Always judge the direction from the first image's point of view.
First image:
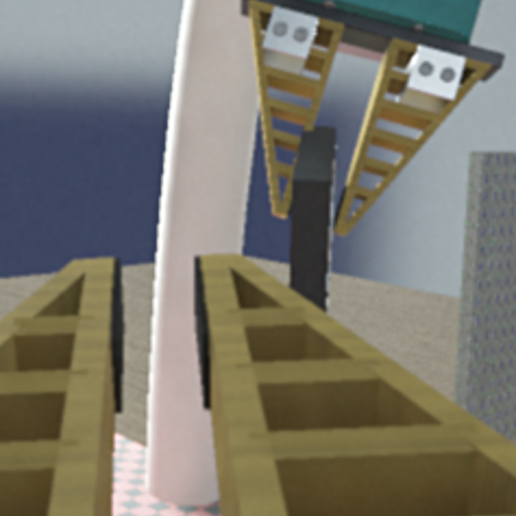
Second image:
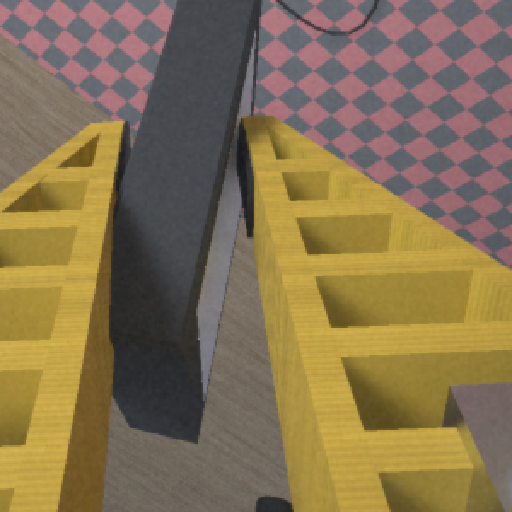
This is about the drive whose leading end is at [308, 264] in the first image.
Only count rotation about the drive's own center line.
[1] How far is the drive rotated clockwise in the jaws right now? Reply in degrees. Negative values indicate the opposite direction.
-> -14

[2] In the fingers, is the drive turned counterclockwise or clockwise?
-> counterclockwise

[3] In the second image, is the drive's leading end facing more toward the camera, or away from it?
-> away
